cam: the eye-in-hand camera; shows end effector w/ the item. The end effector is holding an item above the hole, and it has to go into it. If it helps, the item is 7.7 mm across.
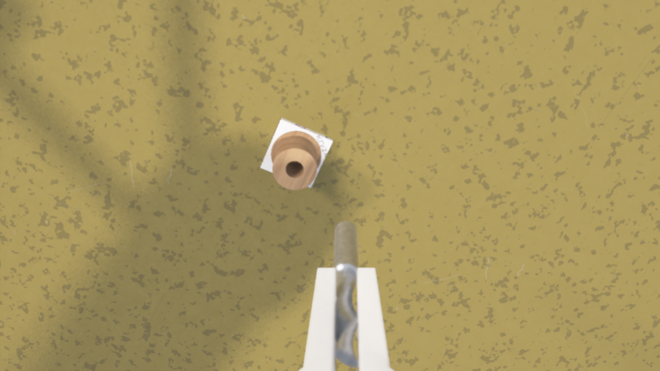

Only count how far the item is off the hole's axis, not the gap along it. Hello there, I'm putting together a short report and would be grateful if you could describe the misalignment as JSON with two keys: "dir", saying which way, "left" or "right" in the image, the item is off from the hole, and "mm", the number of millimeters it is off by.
{"dir": "right", "mm": 20.4}
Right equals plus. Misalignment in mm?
20.4 mm
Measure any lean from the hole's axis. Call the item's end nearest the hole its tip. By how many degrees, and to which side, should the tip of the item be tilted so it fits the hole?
2° to the left
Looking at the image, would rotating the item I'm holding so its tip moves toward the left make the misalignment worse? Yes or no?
No
